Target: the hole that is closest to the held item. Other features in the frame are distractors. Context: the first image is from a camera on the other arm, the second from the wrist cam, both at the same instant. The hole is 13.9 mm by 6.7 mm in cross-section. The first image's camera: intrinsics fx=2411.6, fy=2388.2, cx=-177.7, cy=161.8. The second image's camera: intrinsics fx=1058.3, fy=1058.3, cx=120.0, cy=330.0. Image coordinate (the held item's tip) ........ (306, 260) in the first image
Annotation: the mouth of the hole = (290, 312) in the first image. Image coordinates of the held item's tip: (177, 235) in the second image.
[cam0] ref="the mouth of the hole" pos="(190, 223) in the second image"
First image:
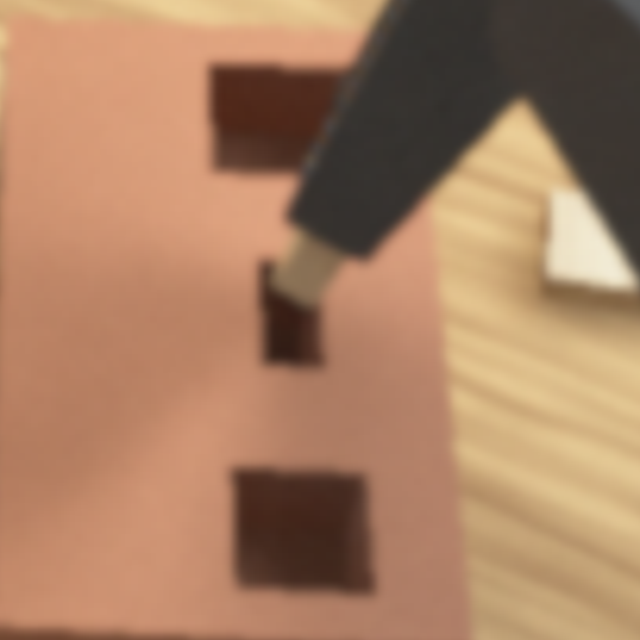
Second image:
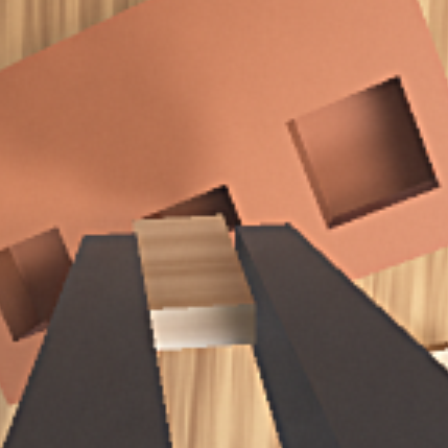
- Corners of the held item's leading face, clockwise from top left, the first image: (300, 213), (342, 236), (313, 307), (270, 283)
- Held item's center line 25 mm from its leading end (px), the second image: (196, 313)
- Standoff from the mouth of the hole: 10.5 mm
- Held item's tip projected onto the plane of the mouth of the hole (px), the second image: (191, 224)
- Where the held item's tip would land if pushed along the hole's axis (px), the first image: (293, 312)

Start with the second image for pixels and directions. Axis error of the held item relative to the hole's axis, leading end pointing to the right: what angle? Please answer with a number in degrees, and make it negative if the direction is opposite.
-16

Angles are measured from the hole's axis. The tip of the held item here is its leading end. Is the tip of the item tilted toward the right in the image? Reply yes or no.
no

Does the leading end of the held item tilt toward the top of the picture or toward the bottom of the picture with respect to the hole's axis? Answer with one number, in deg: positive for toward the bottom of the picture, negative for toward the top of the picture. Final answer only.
-13

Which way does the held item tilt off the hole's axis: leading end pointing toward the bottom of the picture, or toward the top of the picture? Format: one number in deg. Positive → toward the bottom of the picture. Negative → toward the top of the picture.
-13

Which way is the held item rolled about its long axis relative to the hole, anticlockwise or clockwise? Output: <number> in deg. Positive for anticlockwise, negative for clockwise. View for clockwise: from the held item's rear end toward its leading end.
-22

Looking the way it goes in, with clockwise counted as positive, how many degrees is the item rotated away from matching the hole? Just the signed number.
+22

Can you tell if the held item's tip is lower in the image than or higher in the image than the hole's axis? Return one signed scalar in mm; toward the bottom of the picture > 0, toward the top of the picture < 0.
+0.2

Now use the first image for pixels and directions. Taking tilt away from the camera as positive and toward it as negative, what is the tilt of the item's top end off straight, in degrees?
+14°
